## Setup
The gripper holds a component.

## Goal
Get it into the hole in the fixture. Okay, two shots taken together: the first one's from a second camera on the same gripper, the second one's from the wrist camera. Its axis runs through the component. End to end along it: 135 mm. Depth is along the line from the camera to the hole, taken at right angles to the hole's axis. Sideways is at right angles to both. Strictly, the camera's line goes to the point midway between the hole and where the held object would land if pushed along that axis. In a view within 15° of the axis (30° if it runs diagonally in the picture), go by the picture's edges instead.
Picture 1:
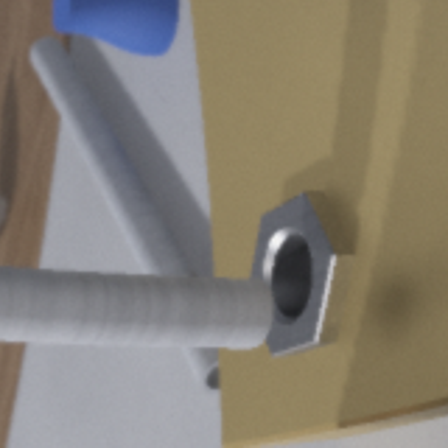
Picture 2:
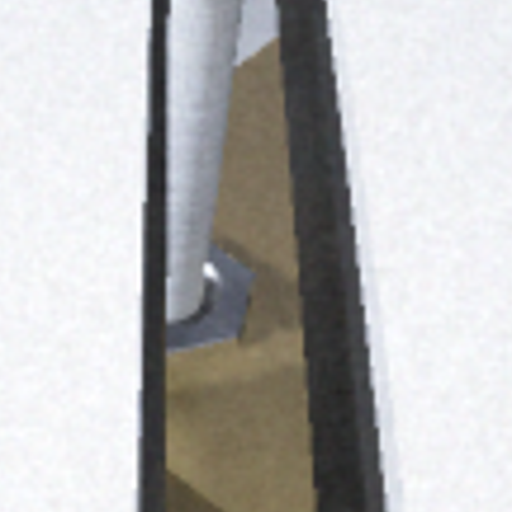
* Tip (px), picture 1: (254, 313)
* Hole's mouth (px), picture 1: (287, 275)
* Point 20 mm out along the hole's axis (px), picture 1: (163, 280)
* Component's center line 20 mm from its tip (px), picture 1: (125, 309)
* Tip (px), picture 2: (169, 294)
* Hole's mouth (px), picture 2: (176, 290)
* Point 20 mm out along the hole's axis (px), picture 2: (176, 203)
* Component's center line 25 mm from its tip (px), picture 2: (182, 178)
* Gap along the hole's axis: 0.82 cm
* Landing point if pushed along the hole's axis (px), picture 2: (169, 327)
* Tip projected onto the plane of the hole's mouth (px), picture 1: (305, 310)

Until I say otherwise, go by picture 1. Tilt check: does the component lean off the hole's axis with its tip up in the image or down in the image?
Down

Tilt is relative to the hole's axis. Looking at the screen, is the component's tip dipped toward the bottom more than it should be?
Yes

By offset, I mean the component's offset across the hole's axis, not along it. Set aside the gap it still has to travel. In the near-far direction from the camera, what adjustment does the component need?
Move it farther from the camera.

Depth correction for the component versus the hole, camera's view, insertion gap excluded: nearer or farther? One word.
farther

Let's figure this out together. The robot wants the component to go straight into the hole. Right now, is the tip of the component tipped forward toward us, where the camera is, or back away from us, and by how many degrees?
Back away from us, 3 degrees.

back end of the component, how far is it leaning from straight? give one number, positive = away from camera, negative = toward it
-3°

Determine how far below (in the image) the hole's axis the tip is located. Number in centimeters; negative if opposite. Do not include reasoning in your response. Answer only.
0.50

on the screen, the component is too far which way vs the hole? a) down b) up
a
